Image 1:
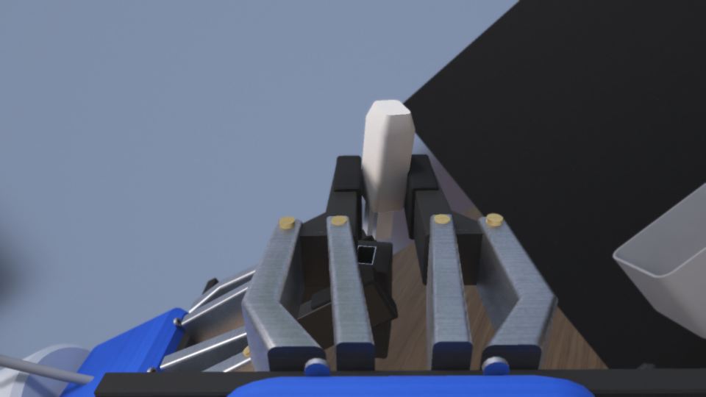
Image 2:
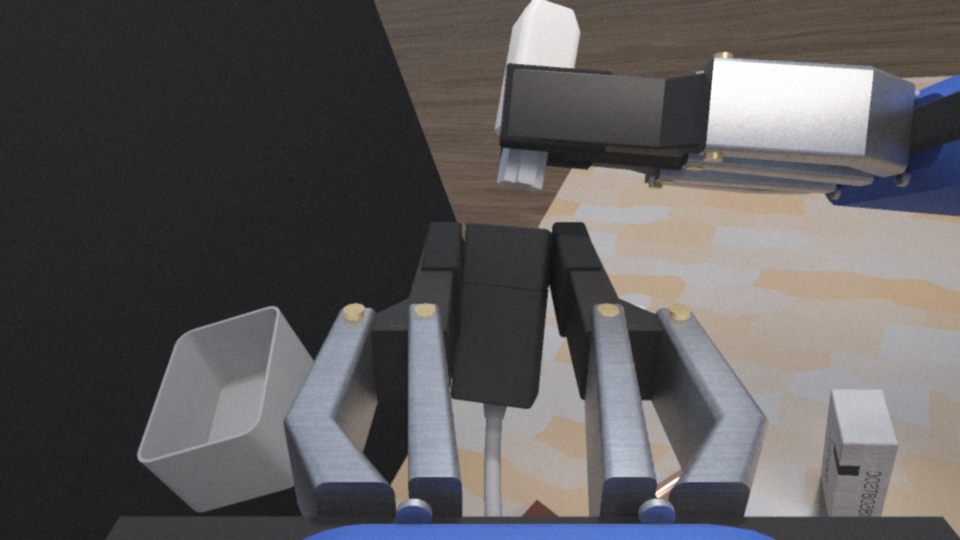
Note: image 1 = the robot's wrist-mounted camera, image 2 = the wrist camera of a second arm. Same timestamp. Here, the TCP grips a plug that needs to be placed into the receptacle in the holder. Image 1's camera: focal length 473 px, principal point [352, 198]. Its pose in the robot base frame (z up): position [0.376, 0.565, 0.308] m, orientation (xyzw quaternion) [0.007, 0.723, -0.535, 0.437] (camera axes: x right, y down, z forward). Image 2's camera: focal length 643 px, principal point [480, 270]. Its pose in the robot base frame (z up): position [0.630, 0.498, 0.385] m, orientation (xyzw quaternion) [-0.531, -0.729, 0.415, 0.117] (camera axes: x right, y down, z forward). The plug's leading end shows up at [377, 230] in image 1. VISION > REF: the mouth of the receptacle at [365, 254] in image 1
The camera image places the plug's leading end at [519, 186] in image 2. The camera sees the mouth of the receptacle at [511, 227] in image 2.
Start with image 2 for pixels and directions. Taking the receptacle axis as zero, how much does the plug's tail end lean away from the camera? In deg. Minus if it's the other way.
5
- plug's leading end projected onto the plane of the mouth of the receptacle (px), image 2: [515, 229]
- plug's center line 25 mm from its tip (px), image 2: [533, 103]

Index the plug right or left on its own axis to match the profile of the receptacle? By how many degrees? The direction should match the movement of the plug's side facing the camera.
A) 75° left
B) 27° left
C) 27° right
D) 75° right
B

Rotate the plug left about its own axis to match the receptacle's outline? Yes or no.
yes
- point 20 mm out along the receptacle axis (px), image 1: [364, 213]
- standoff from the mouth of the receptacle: 12.3 mm
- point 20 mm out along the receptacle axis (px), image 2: [518, 156]
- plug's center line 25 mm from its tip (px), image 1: [383, 177]

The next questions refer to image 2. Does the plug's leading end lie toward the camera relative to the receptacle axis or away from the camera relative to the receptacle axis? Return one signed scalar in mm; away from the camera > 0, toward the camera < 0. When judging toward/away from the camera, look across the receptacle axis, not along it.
5.2

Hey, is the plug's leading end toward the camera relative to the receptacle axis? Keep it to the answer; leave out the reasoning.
no
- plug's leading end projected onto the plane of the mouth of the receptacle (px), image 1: [377, 256]

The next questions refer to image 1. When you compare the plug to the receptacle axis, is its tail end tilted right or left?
right

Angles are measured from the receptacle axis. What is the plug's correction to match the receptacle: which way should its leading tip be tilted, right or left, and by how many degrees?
Right, 5 degrees
